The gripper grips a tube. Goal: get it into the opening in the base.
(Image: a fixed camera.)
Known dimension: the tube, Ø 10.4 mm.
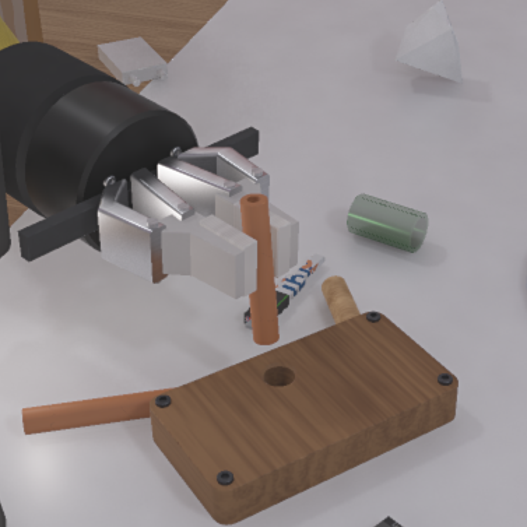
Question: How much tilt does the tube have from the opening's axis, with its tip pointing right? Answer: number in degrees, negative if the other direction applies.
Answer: 3
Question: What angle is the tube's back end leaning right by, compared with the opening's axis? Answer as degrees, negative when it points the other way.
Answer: -3
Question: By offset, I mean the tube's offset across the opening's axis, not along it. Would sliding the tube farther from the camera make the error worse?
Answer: Yes
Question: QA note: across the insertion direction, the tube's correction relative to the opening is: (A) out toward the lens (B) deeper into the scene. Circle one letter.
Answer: A
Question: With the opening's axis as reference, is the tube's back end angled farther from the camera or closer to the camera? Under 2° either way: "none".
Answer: Farther
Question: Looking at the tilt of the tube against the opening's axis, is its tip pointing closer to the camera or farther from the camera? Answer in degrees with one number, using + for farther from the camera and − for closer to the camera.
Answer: -4
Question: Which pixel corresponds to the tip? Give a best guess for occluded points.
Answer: (266, 338)
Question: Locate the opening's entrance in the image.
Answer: (279, 374)
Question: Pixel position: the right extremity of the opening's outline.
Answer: (295, 373)
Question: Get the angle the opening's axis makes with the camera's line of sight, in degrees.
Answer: 50°
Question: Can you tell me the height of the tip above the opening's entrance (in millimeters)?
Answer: 10.4 mm
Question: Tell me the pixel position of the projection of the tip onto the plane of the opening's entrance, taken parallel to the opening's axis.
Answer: (266, 358)
